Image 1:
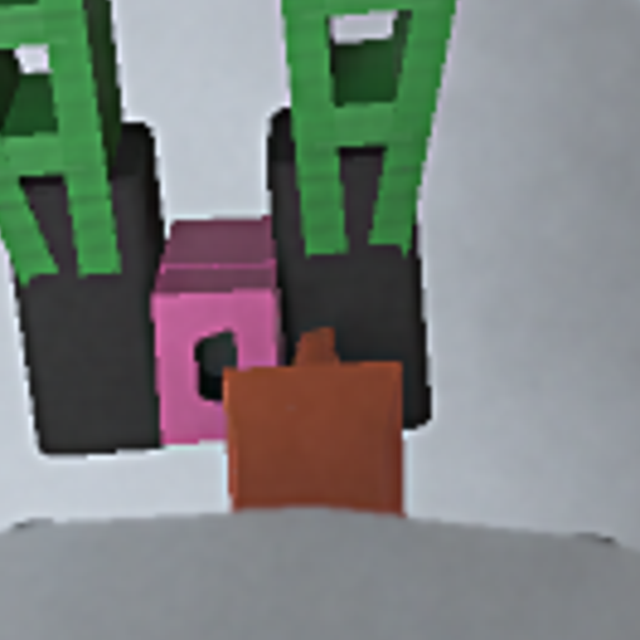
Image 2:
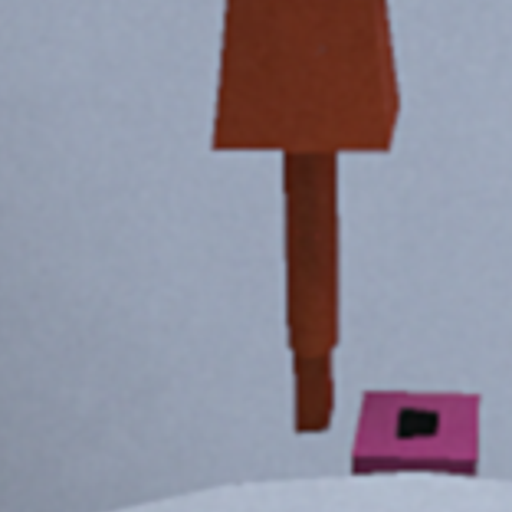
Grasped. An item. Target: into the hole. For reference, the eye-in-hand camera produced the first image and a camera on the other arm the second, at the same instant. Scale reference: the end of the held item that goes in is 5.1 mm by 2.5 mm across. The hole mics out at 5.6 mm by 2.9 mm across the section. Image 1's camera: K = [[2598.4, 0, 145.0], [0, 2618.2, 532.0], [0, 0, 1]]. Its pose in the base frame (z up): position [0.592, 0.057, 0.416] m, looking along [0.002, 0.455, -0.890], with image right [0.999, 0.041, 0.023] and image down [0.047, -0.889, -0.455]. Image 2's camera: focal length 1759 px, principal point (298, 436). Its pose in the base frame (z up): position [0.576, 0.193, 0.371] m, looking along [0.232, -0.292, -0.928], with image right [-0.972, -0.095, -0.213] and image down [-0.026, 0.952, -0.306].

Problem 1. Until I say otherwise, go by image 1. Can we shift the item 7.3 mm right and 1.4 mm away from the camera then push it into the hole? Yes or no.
No. That move goes the wrong way. Shift the item 7.3 mm left and 1.4 mm away from the camera. Then push it straight in.
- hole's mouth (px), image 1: (216, 368)
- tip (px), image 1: (317, 359)
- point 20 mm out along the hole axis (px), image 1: (202, 455)
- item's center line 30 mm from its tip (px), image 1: (314, 497)
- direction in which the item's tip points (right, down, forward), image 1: [0.07, -0.35, 0.94]
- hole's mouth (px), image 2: (417, 423)
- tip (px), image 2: (314, 420)
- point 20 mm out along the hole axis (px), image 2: (421, 153)
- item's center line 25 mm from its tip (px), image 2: (308, 77)
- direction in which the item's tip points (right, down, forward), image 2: [0.02, 0.91, 0.42]
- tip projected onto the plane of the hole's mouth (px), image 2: (314, 422)
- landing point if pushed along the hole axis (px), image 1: (317, 359)
